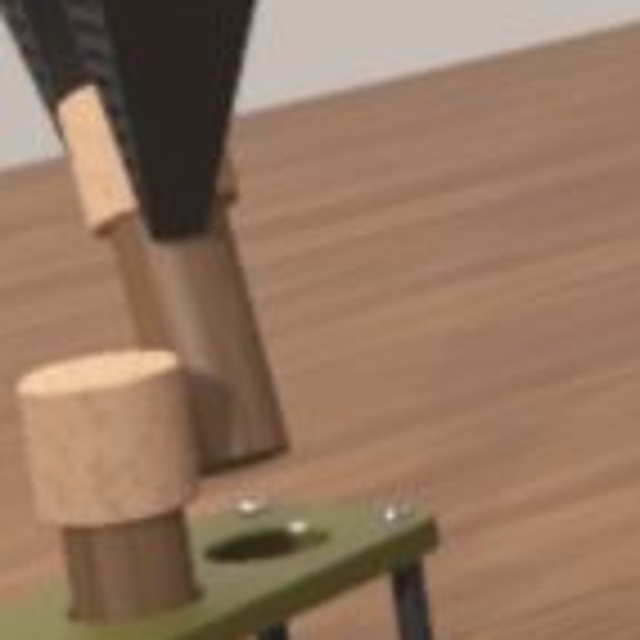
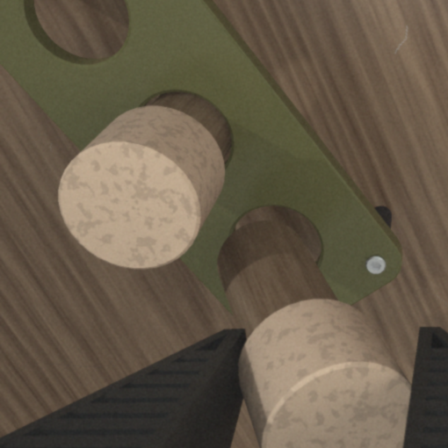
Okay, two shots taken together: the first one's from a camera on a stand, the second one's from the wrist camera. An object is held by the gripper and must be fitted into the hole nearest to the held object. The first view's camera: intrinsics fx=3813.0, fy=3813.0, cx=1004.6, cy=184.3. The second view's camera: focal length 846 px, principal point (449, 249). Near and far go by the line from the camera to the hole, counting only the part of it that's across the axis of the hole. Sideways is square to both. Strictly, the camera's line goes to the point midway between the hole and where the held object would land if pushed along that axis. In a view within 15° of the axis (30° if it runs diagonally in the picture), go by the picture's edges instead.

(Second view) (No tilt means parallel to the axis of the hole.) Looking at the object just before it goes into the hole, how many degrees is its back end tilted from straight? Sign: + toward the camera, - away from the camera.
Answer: +9°
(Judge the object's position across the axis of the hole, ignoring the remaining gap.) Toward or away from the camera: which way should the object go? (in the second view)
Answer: Away from the camera
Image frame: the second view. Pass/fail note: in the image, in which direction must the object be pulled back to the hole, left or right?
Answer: Right
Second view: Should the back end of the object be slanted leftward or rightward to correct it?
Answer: It should be slanted leftward.
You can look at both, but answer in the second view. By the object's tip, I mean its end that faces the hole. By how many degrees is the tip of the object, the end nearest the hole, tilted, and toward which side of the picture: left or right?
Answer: 19° to the left
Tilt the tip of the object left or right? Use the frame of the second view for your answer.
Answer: Right
